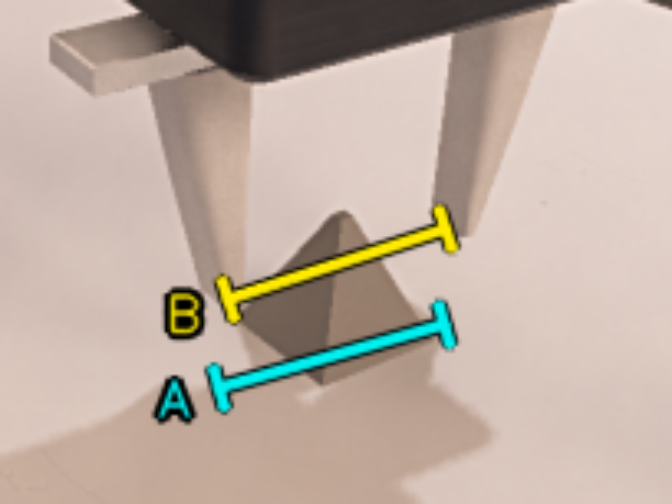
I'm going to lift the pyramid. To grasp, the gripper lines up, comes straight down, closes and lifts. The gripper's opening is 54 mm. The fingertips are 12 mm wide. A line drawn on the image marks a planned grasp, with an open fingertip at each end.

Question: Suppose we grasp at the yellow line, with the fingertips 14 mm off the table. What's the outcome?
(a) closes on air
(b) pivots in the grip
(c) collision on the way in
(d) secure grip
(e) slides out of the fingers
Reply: d
